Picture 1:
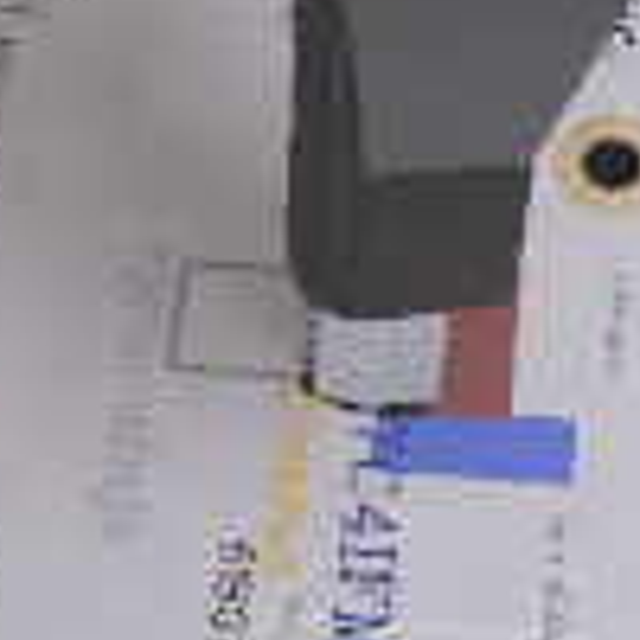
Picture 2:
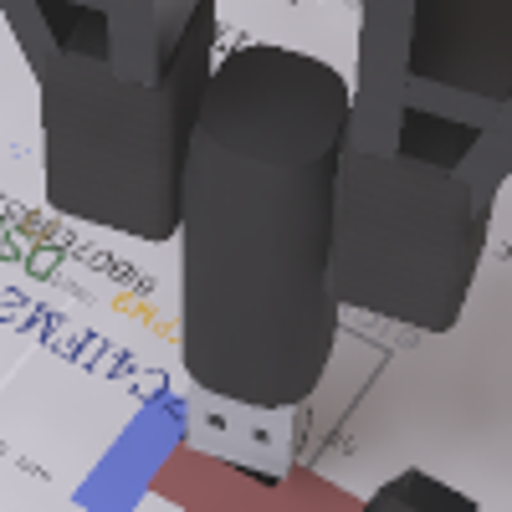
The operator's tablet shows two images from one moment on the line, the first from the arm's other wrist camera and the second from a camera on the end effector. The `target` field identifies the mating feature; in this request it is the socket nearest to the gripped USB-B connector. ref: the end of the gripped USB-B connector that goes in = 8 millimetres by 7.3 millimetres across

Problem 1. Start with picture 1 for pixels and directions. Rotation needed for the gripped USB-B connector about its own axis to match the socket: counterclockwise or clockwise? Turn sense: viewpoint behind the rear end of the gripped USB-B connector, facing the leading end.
Clockwise

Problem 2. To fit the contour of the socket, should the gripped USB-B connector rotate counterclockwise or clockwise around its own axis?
Clockwise
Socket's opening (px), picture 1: (368, 352)
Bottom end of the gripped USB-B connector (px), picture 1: (368, 350)
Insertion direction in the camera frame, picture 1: [-0.04, 0.53, 0.85]
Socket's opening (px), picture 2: (252, 427)
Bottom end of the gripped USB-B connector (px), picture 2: (253, 424)
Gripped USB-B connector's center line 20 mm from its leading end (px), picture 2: (262, 286)
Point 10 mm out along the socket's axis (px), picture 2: (260, 356)
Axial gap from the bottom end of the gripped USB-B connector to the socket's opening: 0 mm
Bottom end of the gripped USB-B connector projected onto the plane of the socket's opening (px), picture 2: (252, 427)
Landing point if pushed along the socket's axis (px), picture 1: (368, 352)

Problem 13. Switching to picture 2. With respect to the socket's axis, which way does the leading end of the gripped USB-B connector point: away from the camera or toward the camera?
Away

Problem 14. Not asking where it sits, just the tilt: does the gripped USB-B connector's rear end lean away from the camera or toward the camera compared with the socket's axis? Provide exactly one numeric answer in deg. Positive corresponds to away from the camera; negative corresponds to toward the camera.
-3

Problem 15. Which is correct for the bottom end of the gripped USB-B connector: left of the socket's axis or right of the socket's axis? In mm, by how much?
0 mm
